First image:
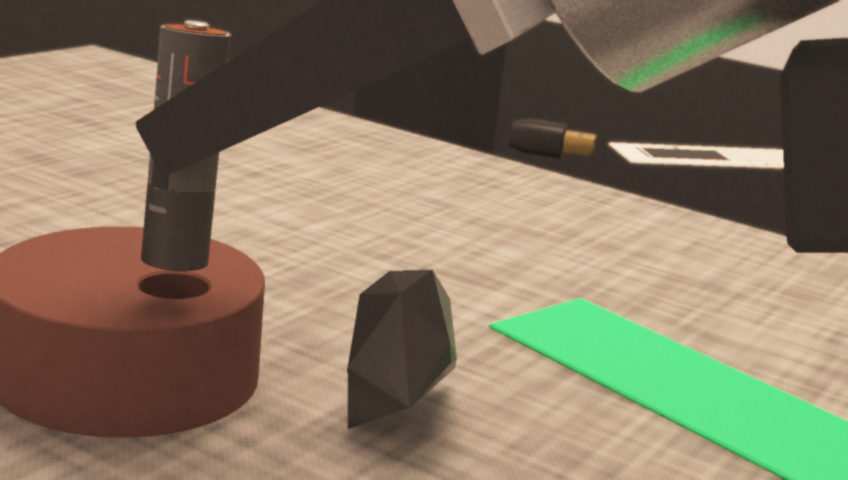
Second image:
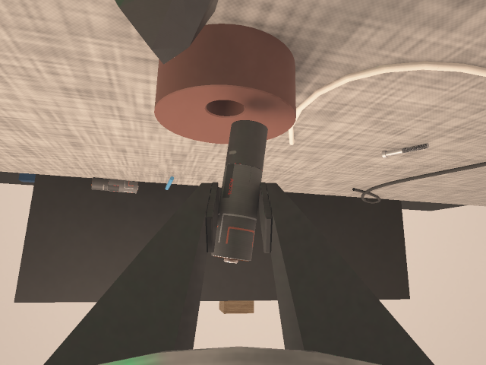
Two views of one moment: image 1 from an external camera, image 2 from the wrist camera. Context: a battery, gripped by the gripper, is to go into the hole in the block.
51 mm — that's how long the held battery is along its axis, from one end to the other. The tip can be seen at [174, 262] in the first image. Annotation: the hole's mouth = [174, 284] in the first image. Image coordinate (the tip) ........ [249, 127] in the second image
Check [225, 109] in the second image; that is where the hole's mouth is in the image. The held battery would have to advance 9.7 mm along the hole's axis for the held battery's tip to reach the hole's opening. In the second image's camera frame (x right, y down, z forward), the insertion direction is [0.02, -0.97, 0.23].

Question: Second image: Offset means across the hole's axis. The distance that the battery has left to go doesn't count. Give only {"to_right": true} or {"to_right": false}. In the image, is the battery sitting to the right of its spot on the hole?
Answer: {"to_right": true}
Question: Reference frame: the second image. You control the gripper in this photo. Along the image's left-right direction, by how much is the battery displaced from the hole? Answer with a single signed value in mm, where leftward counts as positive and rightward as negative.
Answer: -9.9 mm
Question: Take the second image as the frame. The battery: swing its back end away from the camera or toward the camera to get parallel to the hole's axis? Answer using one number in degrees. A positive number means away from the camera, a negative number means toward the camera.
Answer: -1
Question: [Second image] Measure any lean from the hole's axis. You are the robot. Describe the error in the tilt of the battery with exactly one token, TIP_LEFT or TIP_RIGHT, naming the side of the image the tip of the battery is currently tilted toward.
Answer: TIP_RIGHT
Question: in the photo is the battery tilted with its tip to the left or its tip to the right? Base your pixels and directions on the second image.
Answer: right
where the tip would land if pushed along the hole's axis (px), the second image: [250, 103]
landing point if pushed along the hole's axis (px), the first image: [172, 304]
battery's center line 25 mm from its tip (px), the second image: [240, 189]
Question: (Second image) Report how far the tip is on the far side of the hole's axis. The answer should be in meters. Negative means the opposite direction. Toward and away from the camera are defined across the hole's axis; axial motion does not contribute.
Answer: -0.0056
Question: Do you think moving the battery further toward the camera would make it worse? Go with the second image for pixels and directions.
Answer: Yes
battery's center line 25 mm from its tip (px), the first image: [185, 148]
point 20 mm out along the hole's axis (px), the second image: [223, 156]
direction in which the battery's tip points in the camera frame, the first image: [-0.13, 0.96, 0.23]
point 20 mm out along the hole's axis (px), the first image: [177, 200]
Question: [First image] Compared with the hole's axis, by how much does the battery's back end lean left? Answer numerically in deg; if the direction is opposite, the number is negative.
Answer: -3
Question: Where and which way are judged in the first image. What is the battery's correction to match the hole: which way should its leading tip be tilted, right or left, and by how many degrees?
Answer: Right, 3 degrees
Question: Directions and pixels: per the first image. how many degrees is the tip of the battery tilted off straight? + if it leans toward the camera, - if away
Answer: +6°
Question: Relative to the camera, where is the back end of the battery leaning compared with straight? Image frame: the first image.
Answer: Away from the camera
